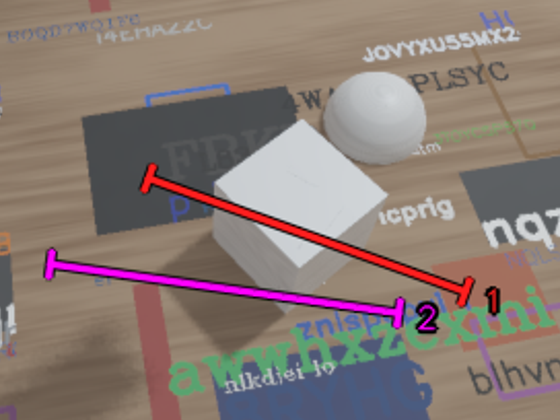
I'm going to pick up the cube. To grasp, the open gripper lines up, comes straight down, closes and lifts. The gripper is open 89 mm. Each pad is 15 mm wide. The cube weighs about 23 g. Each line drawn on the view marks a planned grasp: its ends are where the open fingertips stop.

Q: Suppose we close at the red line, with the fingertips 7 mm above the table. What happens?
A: It's held firmly, and lifts cleanly.
